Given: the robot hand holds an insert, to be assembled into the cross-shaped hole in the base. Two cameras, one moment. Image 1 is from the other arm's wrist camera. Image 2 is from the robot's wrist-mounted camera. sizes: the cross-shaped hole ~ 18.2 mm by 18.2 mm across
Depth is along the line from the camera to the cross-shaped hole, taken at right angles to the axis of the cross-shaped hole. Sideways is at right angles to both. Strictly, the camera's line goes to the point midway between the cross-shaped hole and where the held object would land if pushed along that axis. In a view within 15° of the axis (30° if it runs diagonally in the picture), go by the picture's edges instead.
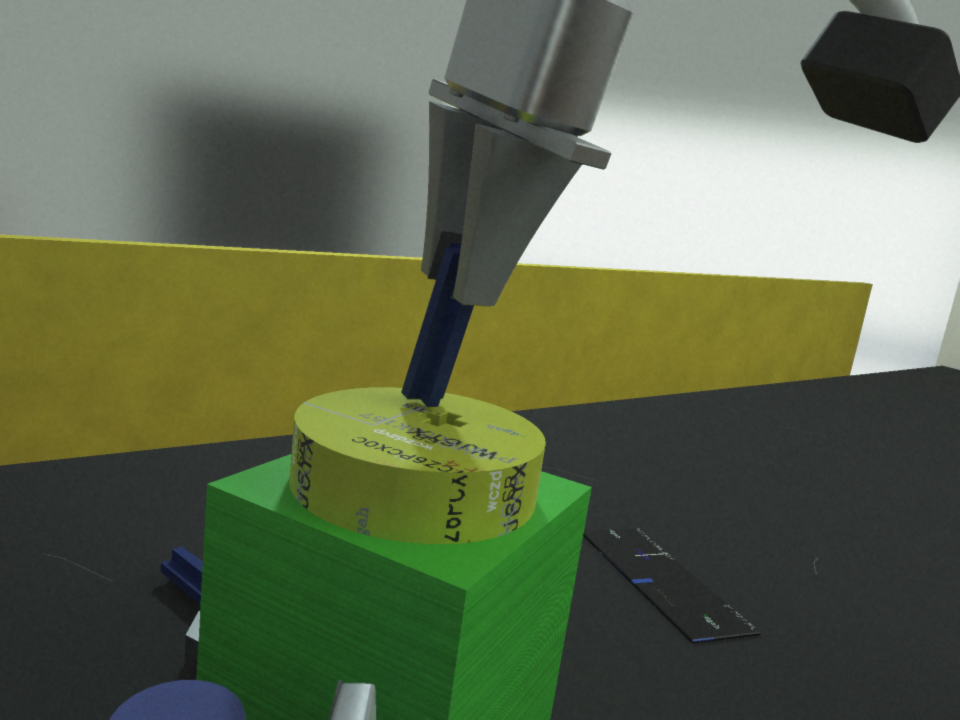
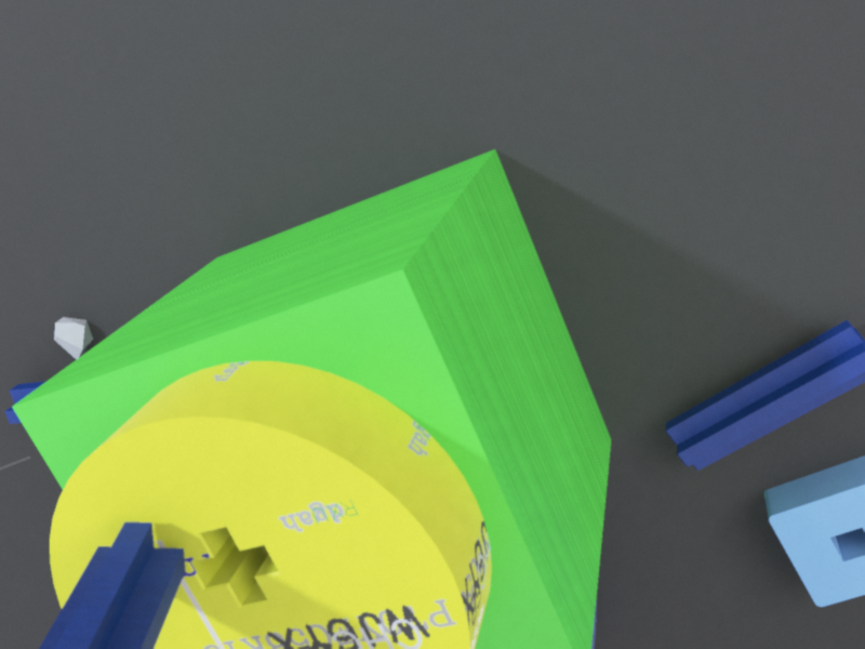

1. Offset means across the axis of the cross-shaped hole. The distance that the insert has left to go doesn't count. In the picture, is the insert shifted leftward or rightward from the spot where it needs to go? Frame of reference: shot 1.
It's shifted leftward.

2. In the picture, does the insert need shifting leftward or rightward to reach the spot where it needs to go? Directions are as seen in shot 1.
It needs shifting rightward.

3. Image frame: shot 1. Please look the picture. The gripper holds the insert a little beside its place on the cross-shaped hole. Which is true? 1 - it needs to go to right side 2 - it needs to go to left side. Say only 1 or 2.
1

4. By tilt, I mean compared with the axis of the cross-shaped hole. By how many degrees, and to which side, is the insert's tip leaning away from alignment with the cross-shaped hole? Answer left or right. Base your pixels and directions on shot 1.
10 degrees, left

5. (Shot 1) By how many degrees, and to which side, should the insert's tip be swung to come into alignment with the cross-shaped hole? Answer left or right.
10 degrees, right

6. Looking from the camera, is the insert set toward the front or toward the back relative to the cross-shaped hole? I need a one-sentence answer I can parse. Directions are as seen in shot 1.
It is set toward the back.

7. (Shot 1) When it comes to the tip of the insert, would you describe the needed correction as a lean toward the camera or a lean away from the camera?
Toward

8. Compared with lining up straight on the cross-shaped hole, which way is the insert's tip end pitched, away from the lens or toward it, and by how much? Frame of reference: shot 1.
Away from the lens, 9°

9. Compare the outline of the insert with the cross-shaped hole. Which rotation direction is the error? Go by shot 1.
Clockwise
